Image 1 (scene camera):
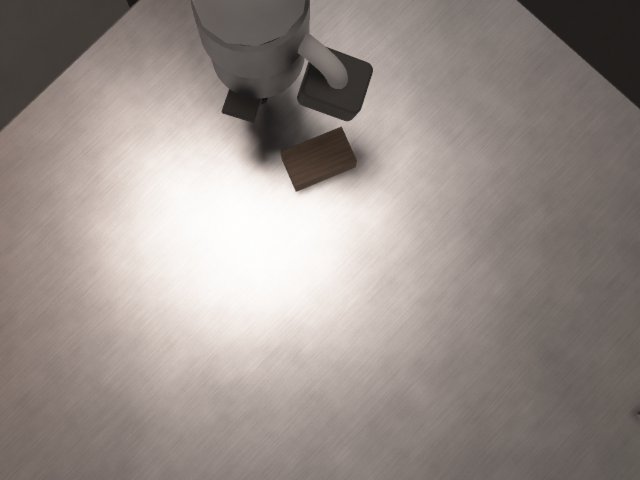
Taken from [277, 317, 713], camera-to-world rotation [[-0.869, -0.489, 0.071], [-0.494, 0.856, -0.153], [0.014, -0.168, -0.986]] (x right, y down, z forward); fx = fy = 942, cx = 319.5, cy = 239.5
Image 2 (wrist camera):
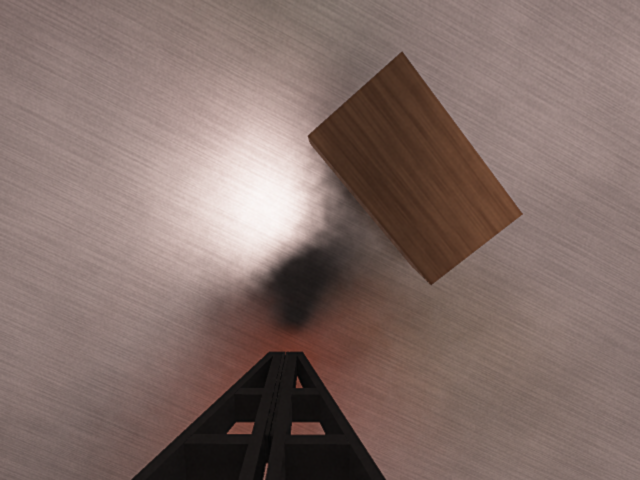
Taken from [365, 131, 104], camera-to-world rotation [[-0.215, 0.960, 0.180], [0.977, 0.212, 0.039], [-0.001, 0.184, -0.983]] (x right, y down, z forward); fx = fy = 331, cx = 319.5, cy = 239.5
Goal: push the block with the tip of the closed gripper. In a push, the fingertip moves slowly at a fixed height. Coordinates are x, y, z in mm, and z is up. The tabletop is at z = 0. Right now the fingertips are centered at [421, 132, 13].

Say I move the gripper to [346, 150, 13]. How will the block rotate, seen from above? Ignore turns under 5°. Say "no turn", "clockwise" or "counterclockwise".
clockwise

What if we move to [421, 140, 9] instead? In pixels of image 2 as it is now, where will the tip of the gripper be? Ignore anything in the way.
[312, 359]

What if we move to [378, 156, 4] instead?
[392, 237]

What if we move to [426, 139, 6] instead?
[306, 368]

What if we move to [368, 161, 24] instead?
[442, 215]

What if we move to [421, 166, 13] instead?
[396, 383]
